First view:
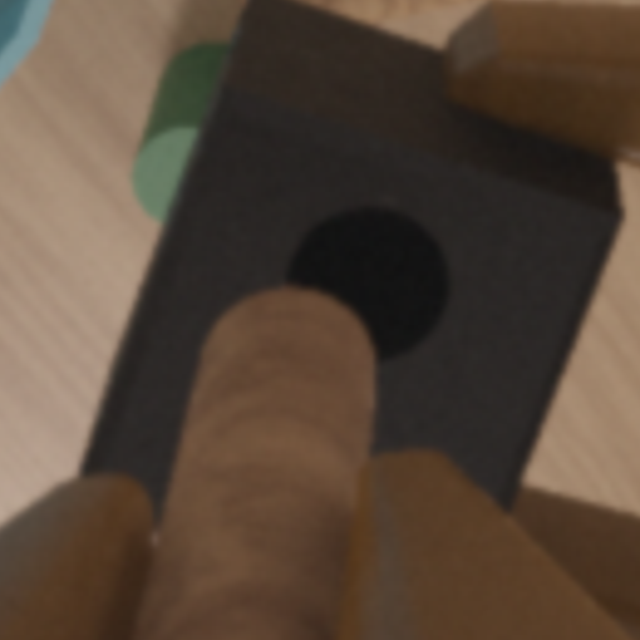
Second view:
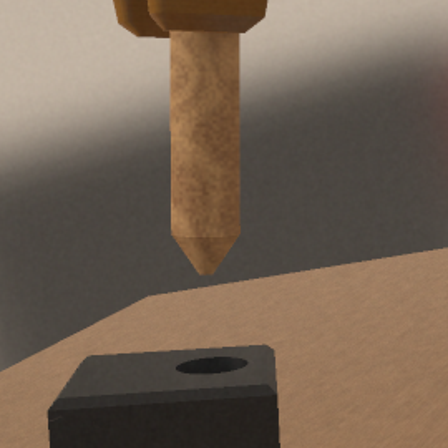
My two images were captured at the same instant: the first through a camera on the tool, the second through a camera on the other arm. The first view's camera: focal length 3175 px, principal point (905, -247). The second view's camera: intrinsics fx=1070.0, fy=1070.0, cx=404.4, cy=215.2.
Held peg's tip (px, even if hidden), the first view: (292, 340)
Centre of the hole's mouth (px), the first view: (368, 285)
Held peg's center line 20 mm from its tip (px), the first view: (273, 468)
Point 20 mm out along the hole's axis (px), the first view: (356, 414)
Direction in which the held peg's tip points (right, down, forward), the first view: [-0.14, -0.13, 0.98]
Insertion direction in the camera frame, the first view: [-0.13, -0.17, 0.98]
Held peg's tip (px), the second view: (206, 274)
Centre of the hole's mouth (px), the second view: (211, 365)
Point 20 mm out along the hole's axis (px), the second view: (203, 214)
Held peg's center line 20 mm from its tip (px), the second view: (205, 124)
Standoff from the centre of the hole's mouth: 11.6 mm
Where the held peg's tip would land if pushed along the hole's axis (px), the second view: (210, 358)
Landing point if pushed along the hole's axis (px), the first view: (303, 269)
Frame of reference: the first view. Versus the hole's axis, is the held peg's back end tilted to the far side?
No
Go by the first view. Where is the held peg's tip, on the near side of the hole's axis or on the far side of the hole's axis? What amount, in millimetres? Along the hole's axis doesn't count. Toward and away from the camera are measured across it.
0.6 mm to the near side
